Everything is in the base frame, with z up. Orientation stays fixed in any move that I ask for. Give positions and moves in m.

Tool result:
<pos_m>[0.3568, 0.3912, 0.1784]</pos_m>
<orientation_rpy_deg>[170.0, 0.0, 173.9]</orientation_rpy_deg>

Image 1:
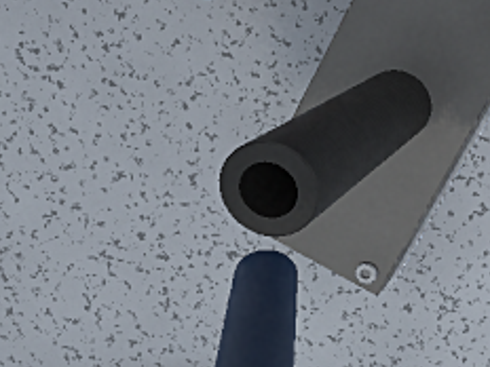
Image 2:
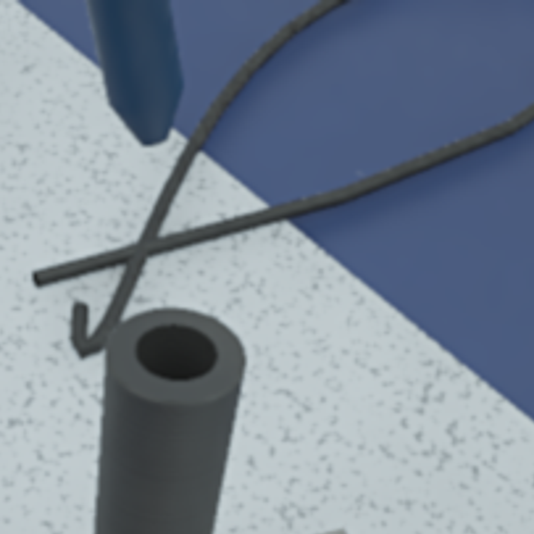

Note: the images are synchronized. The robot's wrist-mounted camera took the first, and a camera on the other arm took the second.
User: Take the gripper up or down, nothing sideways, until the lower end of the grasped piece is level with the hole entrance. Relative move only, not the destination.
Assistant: [0.0000, 0.0000, -0.0231]

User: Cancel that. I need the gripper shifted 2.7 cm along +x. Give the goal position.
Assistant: [0.3838, 0.3912, 0.1784]
